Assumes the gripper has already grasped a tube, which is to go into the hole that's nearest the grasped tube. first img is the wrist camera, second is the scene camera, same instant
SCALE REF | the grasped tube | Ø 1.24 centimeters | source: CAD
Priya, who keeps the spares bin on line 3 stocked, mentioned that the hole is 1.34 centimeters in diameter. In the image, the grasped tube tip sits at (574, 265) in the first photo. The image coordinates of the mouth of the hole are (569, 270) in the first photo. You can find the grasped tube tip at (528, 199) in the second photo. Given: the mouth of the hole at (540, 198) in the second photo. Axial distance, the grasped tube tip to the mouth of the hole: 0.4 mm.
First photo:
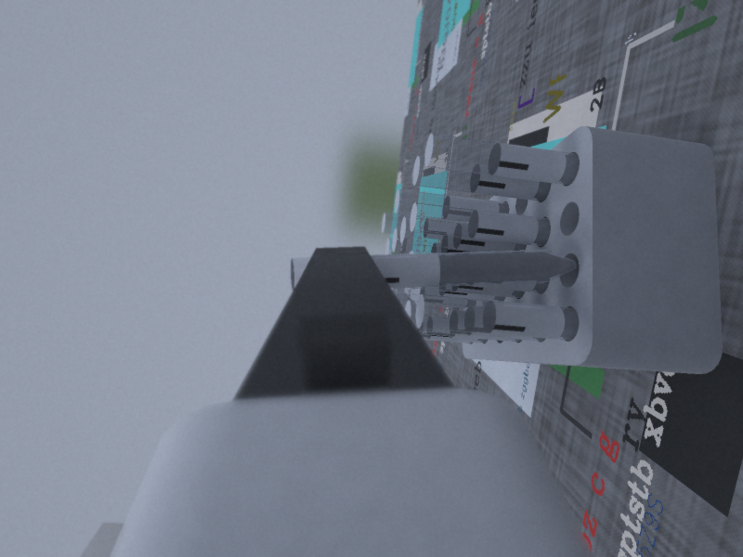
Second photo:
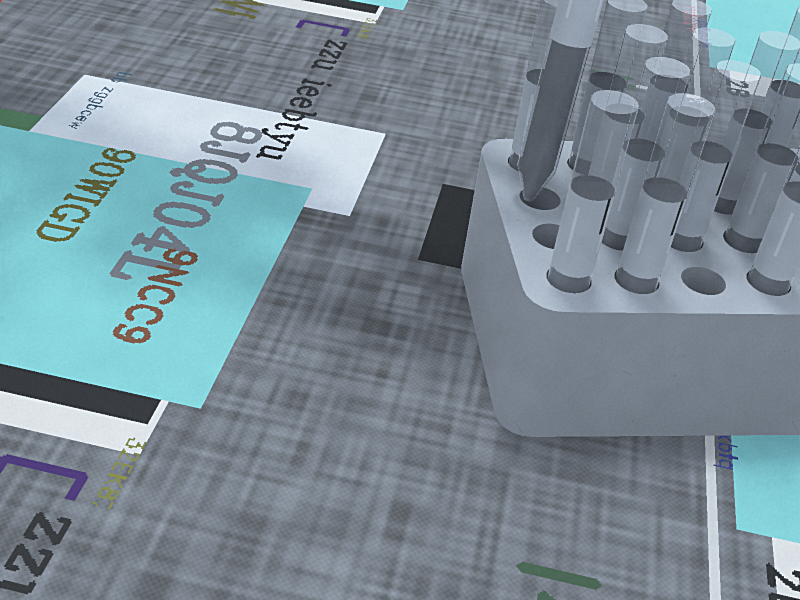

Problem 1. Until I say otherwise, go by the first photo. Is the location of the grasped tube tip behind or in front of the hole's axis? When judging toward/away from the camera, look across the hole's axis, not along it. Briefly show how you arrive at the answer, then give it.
The first photo: tip at (574, 265), hole at (569, 270)
The second photo: tip at (528, 199), hole at (540, 198)
Let g be the gap along the axis, d the offset away from the first photo's camera, and s the offset downward in the first photo
s ≈ -2.3 mm
In the first photo it looks -1.6 mm out along the axis: 0.86 g + 0.51 d = -1.6
In the second photo it looks -3.5 mm across the axis (right is positive): 1.0 d - 0.09 s = -3.5
Solving: g = 0.3 mm, d = -3.7 mm
=> in front
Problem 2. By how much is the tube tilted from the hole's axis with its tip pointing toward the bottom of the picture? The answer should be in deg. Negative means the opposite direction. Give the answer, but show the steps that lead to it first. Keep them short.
Tip at (574, 265)
50 mm back along its center line: (444, 269)
If it were straight, that would be at (447, 251)
The difference has a component of 18.2 px toward the bottom of the picture
At about 2.73 px/mm, that's 18.2 / 2.73 = 6.7 mm
Its rear end leans asin(6.7 / 50) = 8° that way, so its tip points toward the top of the picture
=> -8
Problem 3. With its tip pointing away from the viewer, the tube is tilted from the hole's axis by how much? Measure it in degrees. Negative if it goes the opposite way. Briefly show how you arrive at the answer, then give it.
Tip at (574, 265)
50 mm back along its center line: (444, 269)
If it were straight, that would be at (447, 251)
The difference has a component of 2.1 px away from the viewer
At about 0.78 px/mm, that's 2.1 / 0.78 = 2.7 mm
Its rear end leans asin(2.7 / 50) = 3° that way, so its tip points toward the viewer
=> -3
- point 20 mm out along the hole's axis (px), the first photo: (520, 265)
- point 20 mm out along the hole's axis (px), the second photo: (551, 144)
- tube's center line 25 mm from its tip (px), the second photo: (547, 127)
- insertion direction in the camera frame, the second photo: [-0.10, 0.77, 0.63]
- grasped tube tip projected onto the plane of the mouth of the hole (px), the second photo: (528, 200)
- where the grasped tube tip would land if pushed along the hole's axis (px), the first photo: (575, 265)
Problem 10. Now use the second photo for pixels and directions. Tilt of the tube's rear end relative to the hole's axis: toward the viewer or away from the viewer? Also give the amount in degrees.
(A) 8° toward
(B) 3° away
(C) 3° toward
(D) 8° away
D
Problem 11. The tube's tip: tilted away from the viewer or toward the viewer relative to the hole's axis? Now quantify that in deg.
8° toward
